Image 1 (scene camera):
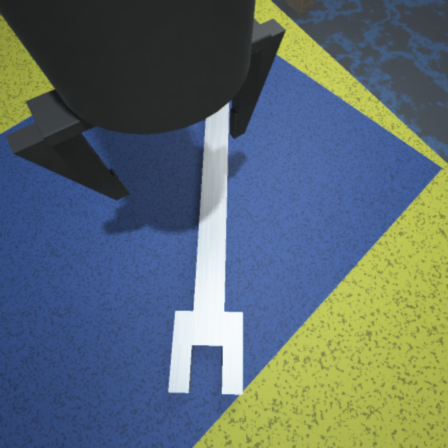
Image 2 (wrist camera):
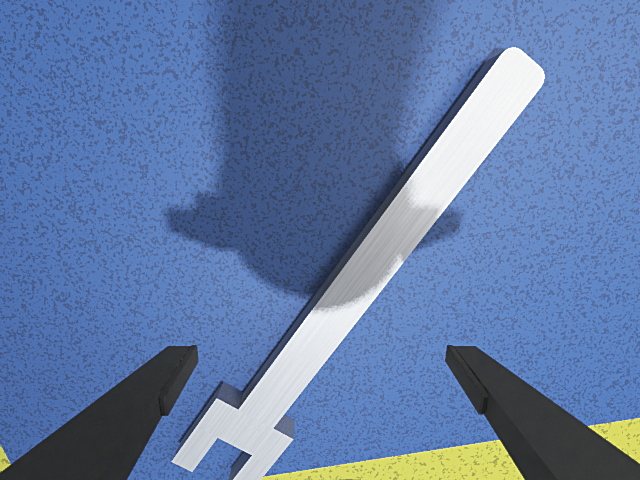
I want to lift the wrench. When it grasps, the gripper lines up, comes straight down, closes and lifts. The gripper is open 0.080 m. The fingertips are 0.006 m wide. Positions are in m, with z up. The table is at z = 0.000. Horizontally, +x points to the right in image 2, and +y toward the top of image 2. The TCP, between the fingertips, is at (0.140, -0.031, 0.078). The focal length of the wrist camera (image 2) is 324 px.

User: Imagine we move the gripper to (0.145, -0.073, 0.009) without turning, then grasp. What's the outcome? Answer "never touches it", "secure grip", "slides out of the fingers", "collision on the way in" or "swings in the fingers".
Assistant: swings in the fingers

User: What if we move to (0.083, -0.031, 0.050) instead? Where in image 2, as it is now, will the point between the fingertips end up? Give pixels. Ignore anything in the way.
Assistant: (179, 313)

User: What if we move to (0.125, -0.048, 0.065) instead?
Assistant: (281, 370)

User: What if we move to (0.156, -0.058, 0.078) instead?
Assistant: (369, 419)

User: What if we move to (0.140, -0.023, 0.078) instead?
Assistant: (322, 329)

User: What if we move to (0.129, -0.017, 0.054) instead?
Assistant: (290, 281)

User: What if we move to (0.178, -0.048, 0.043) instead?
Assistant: (405, 338)

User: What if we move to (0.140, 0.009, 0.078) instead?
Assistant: (323, 231)

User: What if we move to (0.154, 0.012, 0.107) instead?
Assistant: (394, 250)
